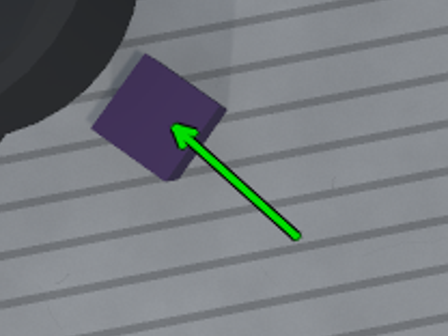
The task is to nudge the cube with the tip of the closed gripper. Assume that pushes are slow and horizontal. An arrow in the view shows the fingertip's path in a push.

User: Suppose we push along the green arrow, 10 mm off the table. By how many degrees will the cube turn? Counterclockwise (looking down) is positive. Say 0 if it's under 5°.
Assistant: 0
